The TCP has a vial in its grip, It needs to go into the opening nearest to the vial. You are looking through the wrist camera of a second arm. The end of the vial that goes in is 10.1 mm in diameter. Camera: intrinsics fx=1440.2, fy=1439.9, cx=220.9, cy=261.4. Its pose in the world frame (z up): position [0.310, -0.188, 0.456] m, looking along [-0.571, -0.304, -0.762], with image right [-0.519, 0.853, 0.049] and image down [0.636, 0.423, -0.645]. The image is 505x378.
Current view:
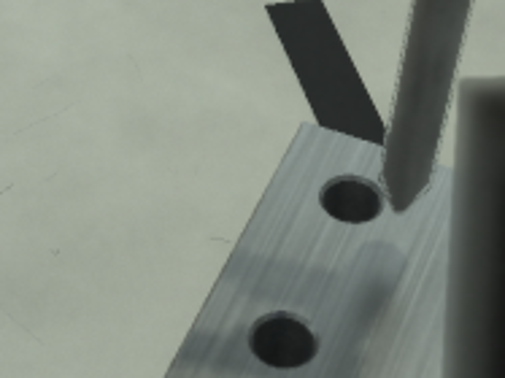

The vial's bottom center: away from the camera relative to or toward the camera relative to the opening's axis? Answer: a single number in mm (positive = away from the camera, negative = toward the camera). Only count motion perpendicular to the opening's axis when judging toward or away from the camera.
-9.6
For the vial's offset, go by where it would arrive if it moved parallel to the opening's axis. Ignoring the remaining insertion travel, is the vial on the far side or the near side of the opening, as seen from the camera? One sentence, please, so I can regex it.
It is on the near side.
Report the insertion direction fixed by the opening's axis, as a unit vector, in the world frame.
[0.00, 0.00, -1.00]
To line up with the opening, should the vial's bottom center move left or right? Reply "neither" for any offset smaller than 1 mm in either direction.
left
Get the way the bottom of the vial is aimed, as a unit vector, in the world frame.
[-0.01, 0.00, -1.00]
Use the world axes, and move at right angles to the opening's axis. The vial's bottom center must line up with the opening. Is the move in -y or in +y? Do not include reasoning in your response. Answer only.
-y
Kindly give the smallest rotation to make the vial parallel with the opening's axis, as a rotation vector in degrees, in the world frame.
[0, 0, 0]
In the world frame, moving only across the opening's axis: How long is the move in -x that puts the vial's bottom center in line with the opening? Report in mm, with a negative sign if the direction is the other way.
6.1
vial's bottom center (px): (398, 210)
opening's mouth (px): (352, 198)
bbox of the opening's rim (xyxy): [323, 177, 380, 220]
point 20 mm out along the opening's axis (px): (364, 124)
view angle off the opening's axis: 43°
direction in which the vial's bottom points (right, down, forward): [-0.05, 0.64, 0.77]
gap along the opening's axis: 9.3 mm
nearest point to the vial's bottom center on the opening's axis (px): (357, 165)
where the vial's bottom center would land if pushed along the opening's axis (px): (391, 243)
